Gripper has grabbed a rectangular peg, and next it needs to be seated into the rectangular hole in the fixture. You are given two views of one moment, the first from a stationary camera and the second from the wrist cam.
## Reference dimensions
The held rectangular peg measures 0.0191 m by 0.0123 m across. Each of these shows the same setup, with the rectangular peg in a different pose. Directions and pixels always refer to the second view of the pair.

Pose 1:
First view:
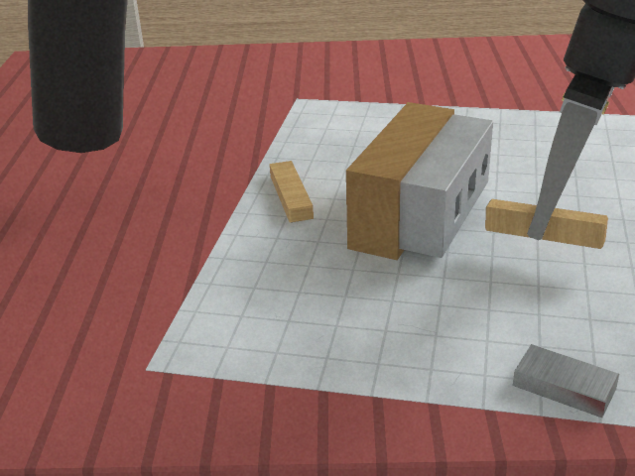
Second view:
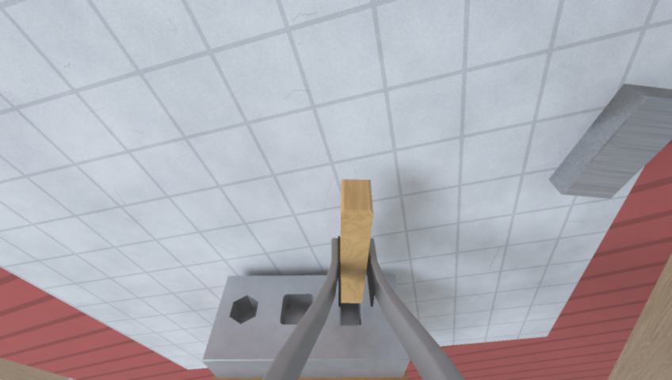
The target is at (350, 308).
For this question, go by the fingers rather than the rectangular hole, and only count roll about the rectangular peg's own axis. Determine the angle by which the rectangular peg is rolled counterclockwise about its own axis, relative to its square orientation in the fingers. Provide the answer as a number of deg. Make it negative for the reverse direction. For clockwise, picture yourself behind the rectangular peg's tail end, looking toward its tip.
-2

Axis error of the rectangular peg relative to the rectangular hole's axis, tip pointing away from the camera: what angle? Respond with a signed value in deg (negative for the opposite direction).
3

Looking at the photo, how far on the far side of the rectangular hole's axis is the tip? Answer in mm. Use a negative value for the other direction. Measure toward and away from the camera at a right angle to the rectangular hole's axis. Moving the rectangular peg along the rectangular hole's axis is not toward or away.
2.1

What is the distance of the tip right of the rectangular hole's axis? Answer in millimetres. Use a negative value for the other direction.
-0.4

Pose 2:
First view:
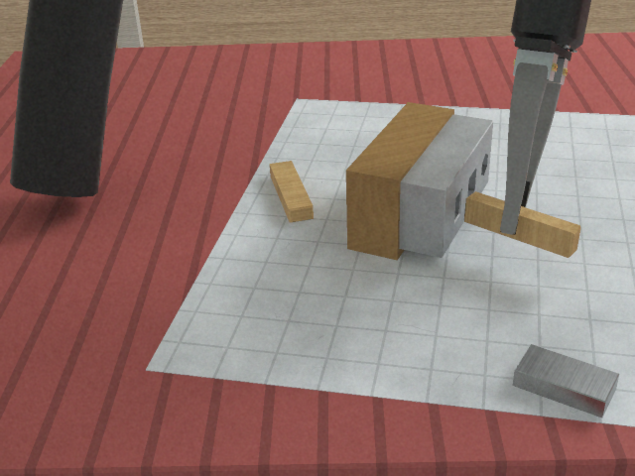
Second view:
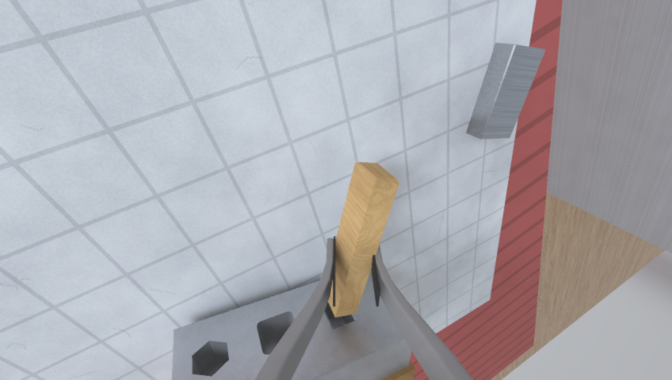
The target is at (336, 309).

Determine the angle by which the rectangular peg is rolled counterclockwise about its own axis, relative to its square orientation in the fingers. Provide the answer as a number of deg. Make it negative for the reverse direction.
22

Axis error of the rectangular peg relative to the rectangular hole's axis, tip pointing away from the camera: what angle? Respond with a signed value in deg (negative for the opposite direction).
-6

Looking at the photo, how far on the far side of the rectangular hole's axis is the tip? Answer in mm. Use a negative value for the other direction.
-1.5

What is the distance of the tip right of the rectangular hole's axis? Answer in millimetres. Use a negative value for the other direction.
0.9

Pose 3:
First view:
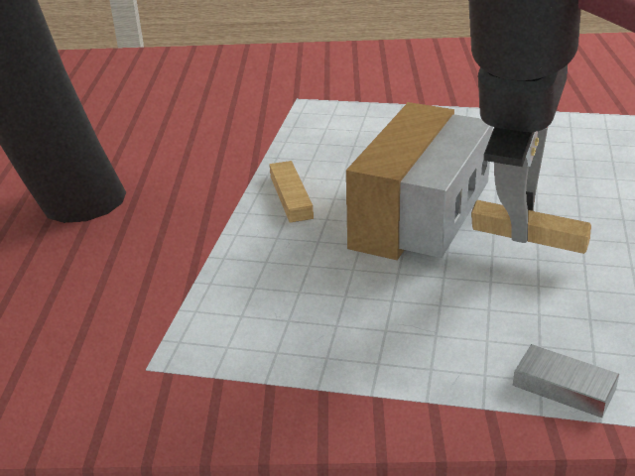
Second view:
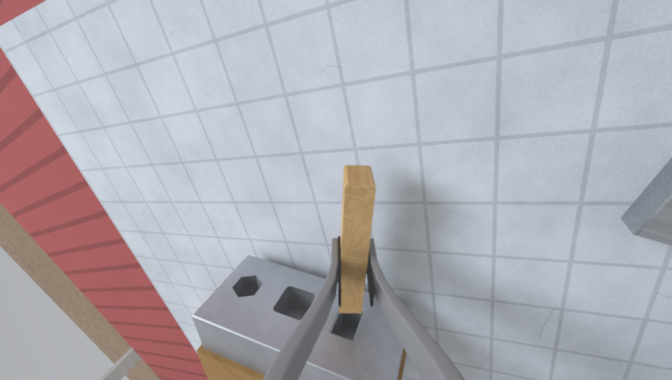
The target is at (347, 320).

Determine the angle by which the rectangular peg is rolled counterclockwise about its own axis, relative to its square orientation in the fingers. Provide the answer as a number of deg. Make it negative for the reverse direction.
0

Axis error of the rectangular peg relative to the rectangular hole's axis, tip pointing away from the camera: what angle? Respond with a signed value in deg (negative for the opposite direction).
0

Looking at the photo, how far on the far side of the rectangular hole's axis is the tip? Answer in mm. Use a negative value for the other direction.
5.1

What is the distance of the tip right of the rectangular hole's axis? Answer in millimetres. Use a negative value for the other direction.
0.3

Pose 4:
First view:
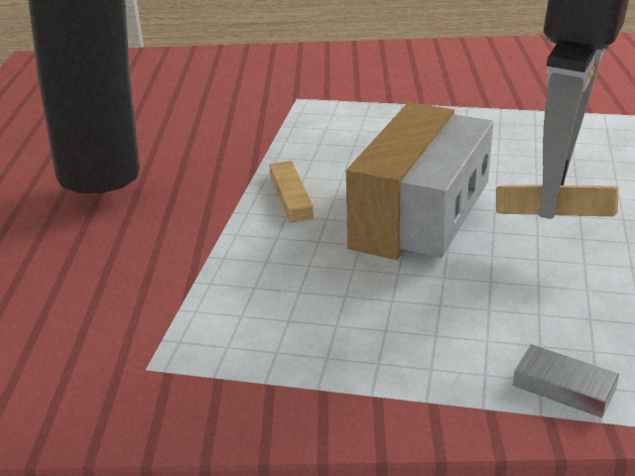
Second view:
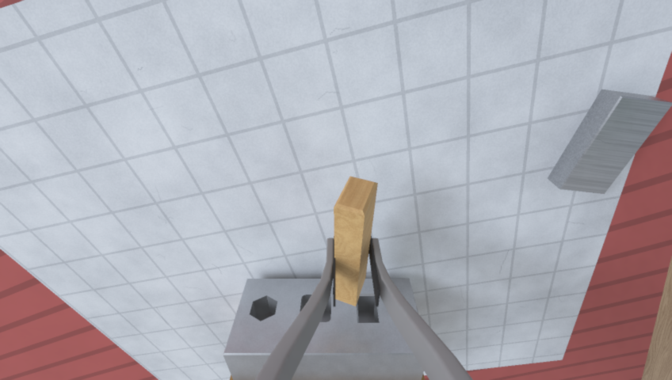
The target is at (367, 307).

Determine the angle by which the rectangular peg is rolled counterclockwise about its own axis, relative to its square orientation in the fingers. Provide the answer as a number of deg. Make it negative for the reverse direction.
-21

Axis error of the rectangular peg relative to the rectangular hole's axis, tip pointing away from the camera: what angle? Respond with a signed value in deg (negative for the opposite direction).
11

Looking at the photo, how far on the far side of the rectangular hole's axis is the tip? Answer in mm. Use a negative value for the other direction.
-6.2

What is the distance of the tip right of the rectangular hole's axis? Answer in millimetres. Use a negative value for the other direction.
-11.1

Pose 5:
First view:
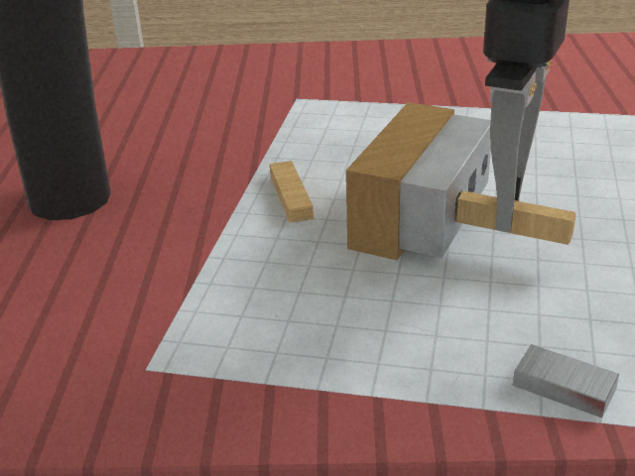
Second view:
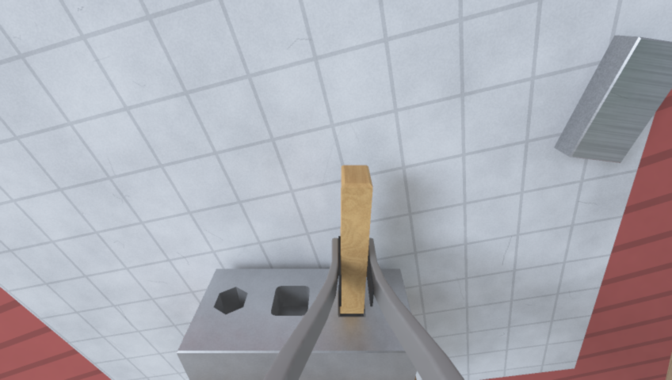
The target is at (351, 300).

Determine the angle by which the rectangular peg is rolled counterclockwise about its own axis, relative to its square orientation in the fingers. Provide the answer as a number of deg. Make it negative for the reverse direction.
0

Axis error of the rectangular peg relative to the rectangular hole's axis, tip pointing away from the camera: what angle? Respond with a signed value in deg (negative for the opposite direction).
0

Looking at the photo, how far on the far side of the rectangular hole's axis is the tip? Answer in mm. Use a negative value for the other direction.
0.0

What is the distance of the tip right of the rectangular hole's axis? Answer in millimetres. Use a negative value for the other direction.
0.0
